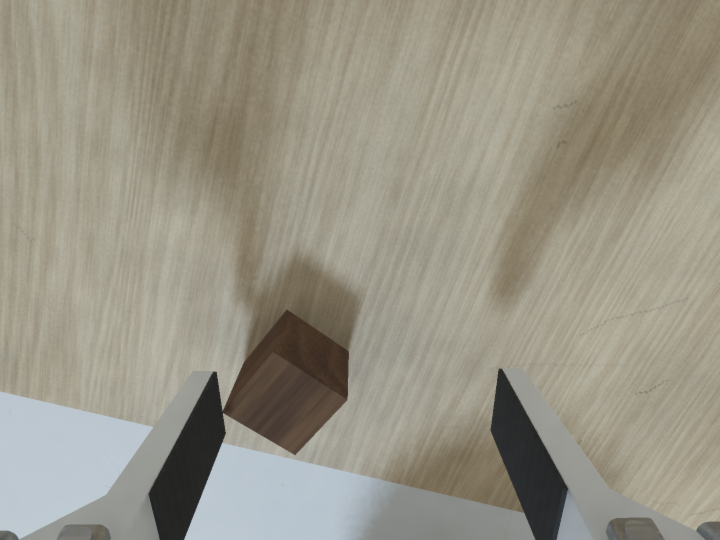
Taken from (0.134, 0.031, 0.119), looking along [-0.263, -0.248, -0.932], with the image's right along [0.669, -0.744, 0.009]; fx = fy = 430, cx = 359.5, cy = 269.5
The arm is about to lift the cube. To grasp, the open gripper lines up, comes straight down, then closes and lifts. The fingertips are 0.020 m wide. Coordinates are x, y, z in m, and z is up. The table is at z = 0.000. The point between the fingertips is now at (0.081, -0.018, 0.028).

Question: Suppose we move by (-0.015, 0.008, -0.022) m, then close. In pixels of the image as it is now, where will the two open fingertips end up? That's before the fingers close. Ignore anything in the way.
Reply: (191, 371) and (419, 369)

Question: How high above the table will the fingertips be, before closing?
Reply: 0.007 m

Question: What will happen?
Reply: It's held firmly, and lifts cleanly.

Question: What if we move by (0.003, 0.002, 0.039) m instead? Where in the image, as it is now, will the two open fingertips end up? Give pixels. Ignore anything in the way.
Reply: (152, 537) and (567, 532)
